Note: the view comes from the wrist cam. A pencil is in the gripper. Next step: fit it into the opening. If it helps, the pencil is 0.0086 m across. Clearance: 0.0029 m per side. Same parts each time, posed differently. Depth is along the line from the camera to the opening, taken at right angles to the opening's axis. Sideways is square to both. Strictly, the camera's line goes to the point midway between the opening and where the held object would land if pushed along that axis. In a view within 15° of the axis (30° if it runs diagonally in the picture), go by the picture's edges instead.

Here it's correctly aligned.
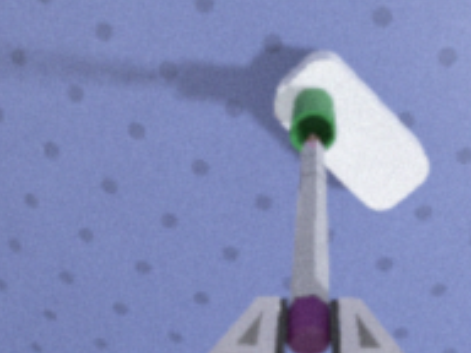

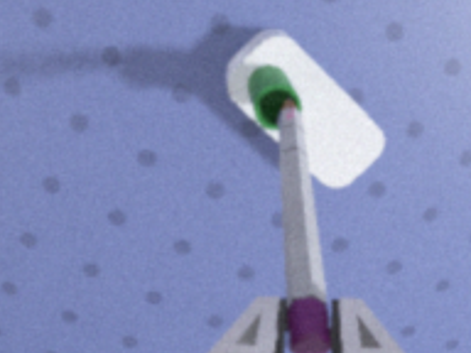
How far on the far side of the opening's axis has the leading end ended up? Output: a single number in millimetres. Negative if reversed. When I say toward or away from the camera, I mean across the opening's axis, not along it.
-2.3

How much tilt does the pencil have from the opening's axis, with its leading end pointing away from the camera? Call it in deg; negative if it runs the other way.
-5

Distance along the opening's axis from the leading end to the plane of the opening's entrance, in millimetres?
Can't tell exactly from this far: roughly 0 to 17 mm. A closer look would settle it.

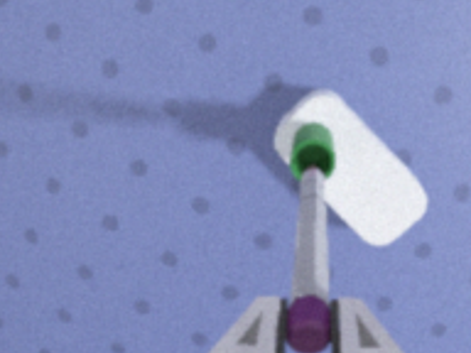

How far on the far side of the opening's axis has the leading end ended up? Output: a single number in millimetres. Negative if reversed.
0.4

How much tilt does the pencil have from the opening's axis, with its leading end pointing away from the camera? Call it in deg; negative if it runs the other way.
0

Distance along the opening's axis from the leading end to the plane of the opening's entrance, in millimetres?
Can't tell exactly from this far: roughly 0 to 20 mm. A closer look would settle it.

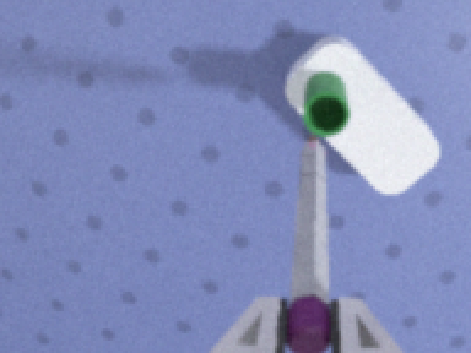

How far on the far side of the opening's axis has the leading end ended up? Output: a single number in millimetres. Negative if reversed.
6.3

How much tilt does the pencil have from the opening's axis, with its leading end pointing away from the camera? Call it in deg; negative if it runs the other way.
0

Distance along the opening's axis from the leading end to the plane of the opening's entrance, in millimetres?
Can't tell exactly from this far: roughly 0 to 21 mm. A closer look would settle it.

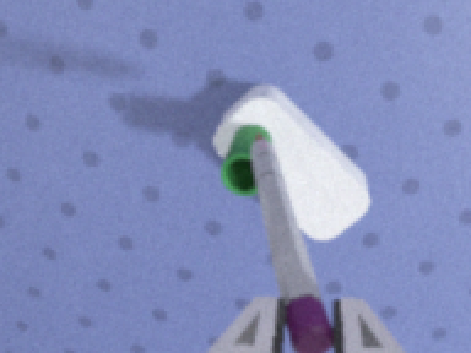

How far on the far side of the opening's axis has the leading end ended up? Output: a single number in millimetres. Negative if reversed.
-19.9

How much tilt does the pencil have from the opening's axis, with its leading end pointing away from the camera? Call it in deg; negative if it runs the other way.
4

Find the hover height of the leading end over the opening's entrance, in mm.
1.7 mm

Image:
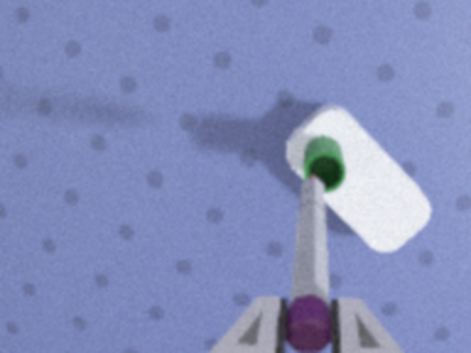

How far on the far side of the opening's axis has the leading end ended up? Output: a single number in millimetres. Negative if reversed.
-3.7

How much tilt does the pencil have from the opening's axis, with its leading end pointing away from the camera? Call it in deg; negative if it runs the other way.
0

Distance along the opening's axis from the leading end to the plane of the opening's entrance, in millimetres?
Can't tell exactly from this far: roughly 10 to 34 mm. A closer look would settle it.

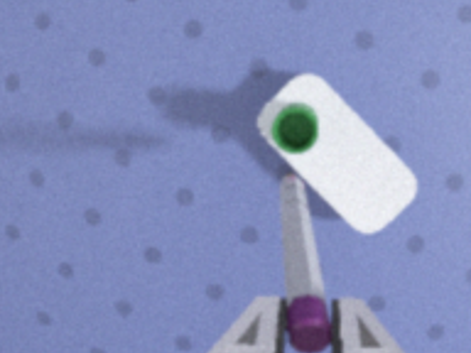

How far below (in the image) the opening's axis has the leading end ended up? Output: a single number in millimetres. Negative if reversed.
16.1

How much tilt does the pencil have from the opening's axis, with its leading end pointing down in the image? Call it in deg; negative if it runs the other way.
-5

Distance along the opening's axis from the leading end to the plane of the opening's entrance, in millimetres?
Can't tell exactly when looking along the axis: roughly 0 to 16 mm. A look from the side would settle it.

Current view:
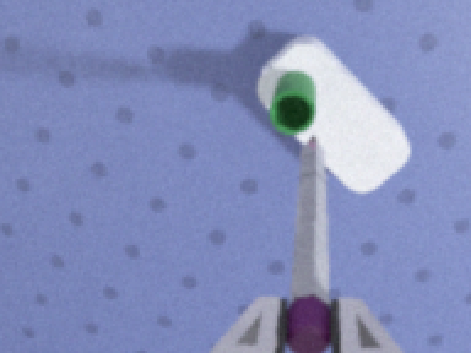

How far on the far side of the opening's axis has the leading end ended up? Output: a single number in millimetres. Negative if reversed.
4.8

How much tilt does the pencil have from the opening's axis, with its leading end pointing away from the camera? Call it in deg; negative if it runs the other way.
0

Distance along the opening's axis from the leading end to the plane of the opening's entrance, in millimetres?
Can't tell exactly from this far: roughly 3 to 26 mm. A closer look would settle it.
